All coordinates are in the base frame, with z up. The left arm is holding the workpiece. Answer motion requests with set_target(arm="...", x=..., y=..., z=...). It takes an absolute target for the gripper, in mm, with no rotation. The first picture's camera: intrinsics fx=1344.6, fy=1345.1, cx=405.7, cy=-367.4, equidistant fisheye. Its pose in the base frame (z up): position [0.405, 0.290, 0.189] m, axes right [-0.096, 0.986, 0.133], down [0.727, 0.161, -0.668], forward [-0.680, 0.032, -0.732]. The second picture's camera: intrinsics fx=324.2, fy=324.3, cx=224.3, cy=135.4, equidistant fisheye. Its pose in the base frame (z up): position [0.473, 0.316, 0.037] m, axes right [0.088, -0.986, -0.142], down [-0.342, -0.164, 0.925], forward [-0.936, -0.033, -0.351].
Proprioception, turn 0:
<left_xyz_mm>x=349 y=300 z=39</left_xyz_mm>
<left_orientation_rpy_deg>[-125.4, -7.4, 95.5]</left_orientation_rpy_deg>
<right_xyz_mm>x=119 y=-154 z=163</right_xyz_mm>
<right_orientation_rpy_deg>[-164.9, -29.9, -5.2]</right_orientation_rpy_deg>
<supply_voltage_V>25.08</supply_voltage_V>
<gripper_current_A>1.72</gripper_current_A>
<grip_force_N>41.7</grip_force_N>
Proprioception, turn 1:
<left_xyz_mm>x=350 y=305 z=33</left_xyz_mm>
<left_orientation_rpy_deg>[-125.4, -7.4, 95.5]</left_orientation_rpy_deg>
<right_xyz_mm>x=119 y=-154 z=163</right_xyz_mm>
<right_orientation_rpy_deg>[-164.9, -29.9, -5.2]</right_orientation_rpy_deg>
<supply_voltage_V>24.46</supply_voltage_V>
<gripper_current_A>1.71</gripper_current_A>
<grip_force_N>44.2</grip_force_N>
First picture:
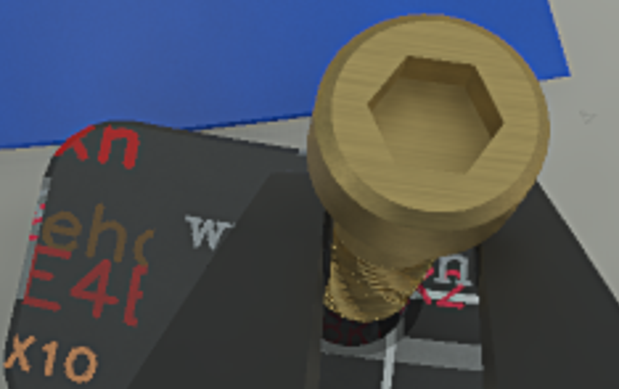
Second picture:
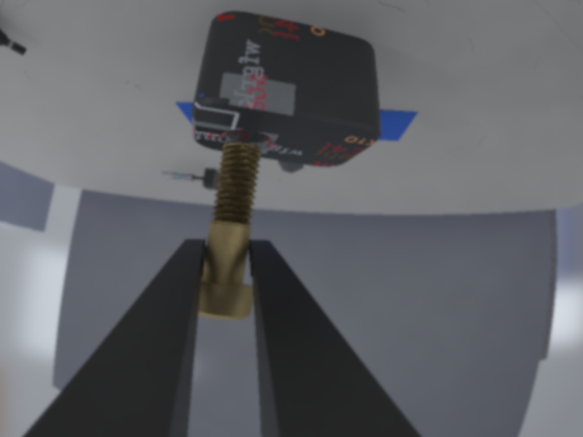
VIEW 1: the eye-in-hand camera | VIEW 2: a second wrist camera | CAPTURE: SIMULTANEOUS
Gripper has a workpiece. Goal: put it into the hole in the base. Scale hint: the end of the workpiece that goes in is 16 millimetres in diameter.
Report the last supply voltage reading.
24.46 V
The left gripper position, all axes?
x=350 y=305 z=33
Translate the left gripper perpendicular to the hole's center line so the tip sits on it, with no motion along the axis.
set_target(arm="left", x=352, y=304, z=33)
